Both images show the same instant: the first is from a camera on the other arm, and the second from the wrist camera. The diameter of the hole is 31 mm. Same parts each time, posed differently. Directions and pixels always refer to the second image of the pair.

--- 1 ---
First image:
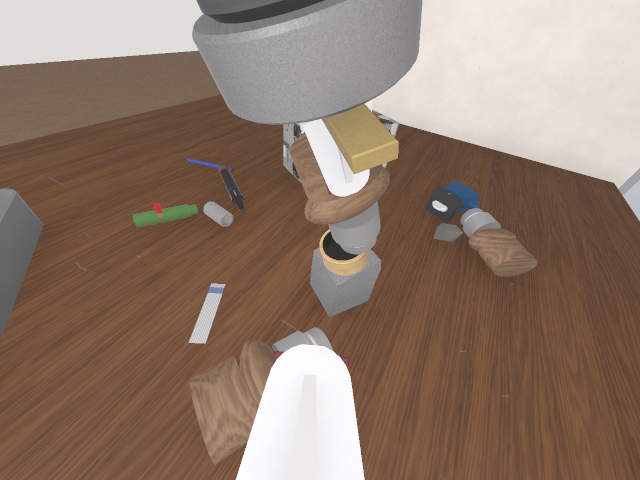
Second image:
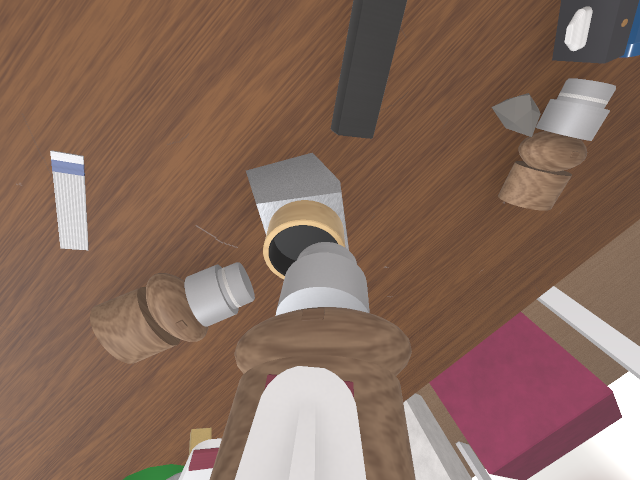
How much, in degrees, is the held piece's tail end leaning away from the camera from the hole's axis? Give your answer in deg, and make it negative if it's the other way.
-2.4

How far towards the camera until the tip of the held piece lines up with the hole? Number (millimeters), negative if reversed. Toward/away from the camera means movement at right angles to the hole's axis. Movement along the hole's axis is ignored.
4.0

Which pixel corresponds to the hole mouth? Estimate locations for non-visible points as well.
(304,255)

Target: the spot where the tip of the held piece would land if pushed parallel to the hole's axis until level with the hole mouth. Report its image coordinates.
(326,262)

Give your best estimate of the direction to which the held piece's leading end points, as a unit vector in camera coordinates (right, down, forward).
[0.07, -0.56, 0.83]

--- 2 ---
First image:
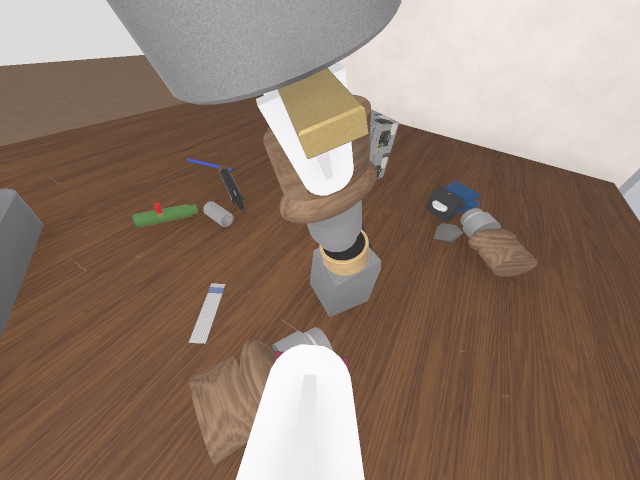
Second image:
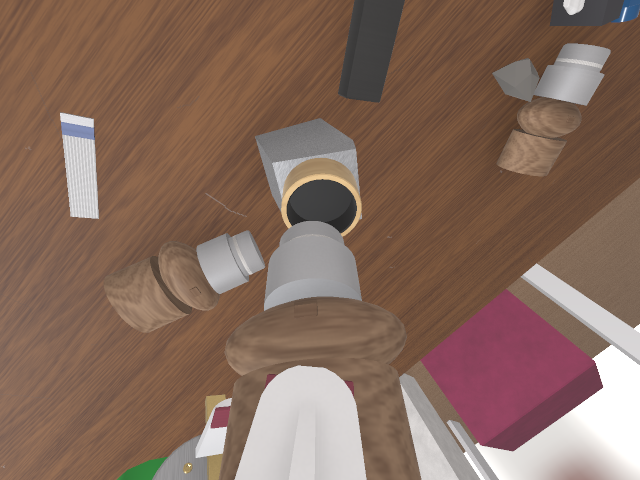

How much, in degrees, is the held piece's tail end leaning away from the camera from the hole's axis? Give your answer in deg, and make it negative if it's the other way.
5.6

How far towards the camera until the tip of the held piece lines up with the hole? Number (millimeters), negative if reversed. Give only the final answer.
5.2

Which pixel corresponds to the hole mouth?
(321,211)

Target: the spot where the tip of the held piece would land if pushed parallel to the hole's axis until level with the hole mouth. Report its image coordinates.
(311,221)

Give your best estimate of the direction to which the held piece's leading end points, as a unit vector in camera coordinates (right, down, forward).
[-0.04, -0.69, 0.72]

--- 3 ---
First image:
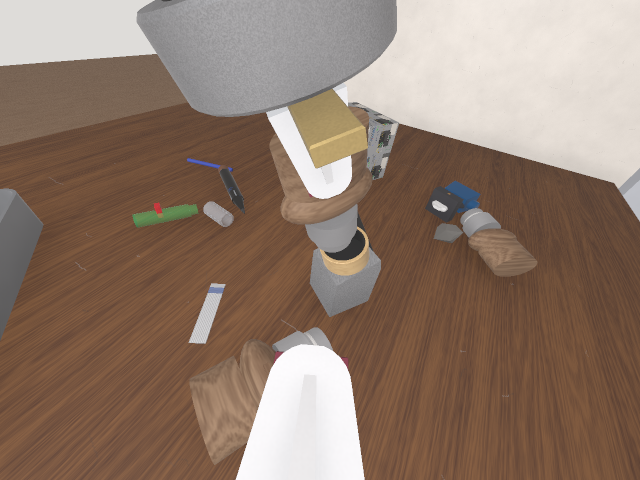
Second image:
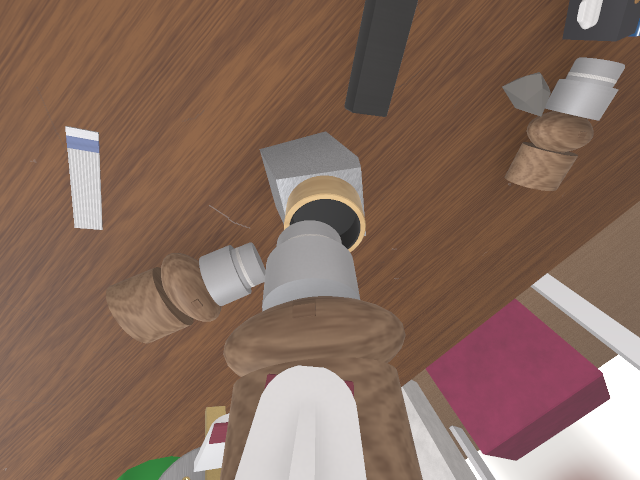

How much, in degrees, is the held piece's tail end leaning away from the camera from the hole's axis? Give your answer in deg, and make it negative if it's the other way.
5.9

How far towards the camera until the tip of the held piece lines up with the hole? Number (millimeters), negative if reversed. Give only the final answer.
-0.4

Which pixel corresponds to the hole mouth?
(324,229)

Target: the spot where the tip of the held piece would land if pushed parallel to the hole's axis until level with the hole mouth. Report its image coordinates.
(309,229)

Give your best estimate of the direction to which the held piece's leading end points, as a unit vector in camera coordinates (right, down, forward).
[-0.05, -0.69, 0.72]

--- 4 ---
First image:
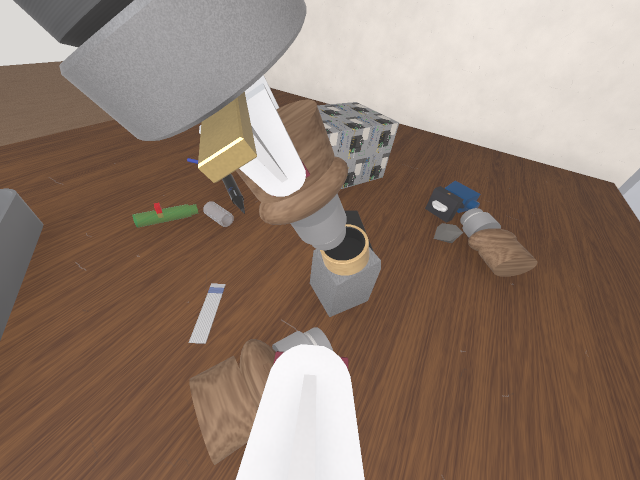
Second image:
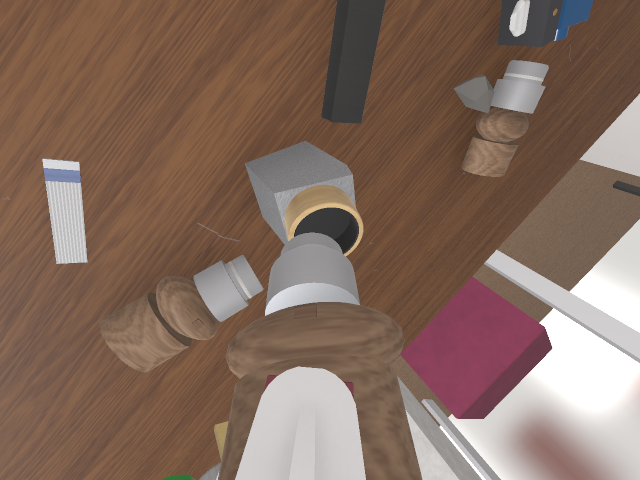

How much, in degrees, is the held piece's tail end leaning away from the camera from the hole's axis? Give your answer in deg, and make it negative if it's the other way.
-2.5

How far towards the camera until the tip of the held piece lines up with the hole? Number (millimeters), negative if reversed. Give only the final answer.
-3.2

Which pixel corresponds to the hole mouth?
(326,236)

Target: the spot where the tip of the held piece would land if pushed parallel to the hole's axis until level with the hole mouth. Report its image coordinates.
(306,236)

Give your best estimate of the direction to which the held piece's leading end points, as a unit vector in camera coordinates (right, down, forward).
[-0.04, -0.62, 0.79]

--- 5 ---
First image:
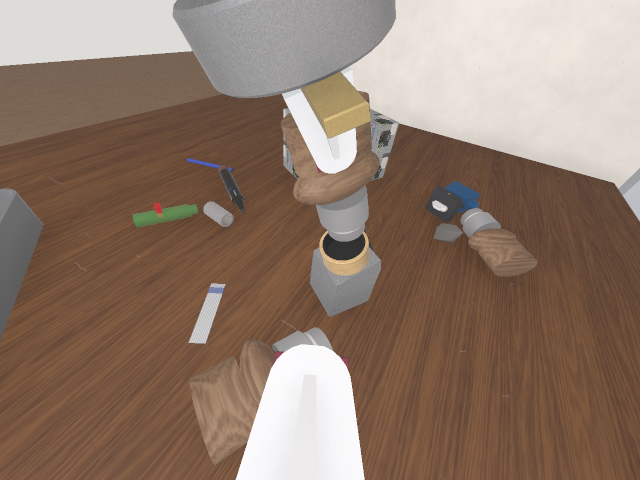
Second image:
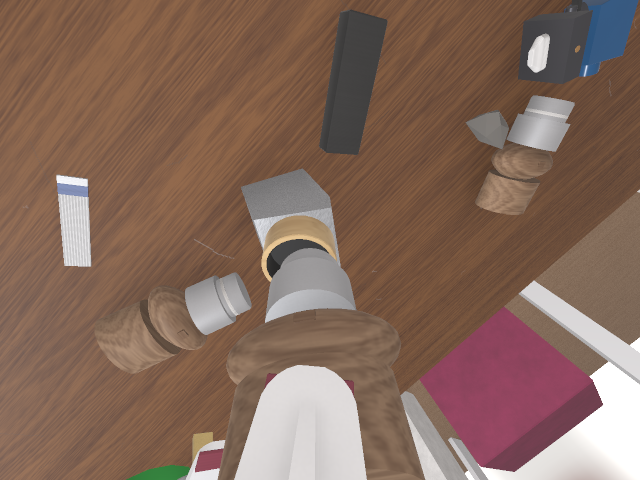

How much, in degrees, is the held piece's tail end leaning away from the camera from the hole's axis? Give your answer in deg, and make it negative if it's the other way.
-5.0

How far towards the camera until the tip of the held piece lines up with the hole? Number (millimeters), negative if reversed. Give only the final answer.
-4.2

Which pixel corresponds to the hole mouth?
(299,265)

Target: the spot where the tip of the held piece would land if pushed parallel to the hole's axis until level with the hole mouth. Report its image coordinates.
(309,259)

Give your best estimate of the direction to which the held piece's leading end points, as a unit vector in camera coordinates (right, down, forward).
[-0.05, -0.51, 0.86]

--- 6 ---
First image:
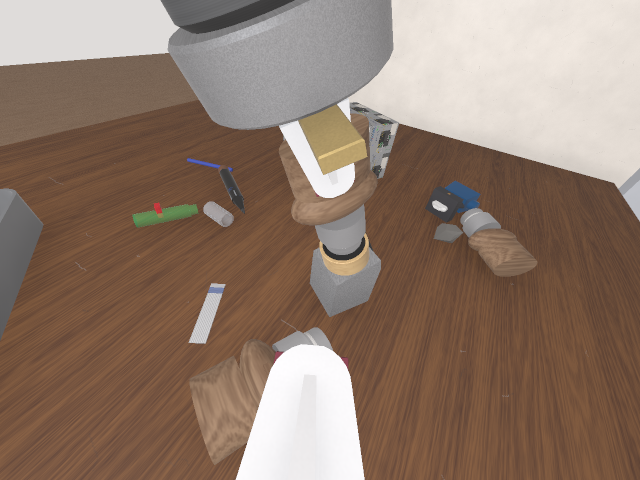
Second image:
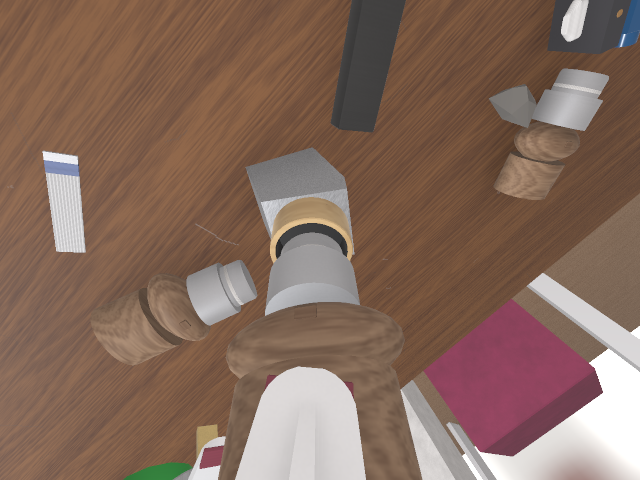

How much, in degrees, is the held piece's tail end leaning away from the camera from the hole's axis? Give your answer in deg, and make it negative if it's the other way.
0.0

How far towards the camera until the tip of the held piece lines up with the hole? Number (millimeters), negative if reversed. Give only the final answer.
0.0

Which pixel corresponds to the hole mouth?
(311,252)

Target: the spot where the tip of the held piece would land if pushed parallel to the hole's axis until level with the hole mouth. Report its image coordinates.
(311,252)

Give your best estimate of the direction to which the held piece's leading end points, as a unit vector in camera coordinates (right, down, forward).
[-0.04, -0.62, 0.79]
